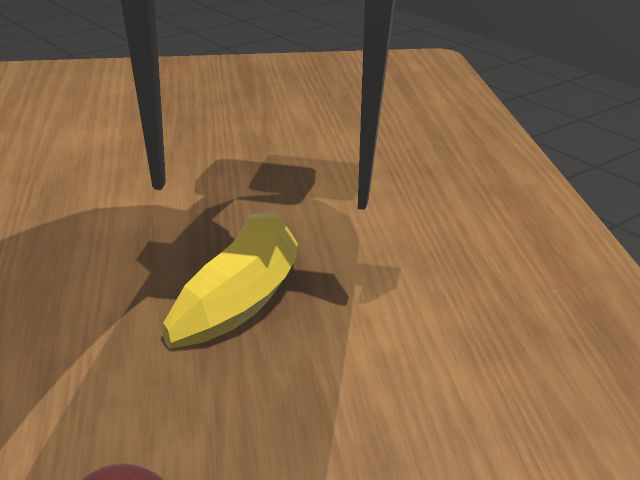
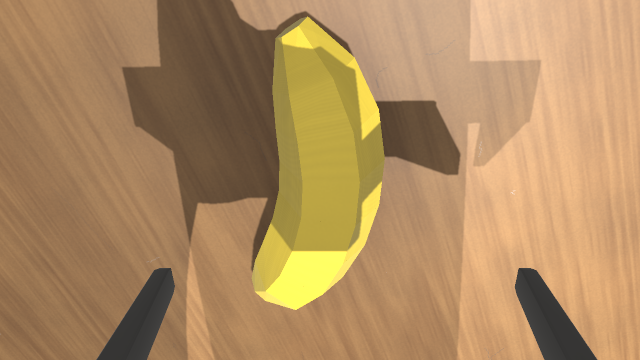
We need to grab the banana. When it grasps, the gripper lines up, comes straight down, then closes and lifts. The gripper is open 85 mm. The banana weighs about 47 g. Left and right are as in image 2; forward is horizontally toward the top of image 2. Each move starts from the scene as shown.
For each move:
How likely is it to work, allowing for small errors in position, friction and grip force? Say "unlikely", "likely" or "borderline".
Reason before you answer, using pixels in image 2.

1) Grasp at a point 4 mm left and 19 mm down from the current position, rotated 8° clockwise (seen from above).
Open fingertips: [177, 215] and [477, 248]
Their height above the table: 32 mm
Way in: clear.
Between the pads: nothing. They close 5 mm short of it.
Answer: unlikely

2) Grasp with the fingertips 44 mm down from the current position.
Open fingertips: [211, 189] and [474, 187]
Their height above the table: 7 mm
Way in: clear.
The fingers overlap it by 20 mm from their tips.
Width at the pads: 32 mm
Once gripped, the pads press on it about 5° from head-on.
Weight: about 47 g
Center of mass: [317, 194], 4 mm horizontally from the middle of where it's gripped
The pads can hold that.
Answer: likely
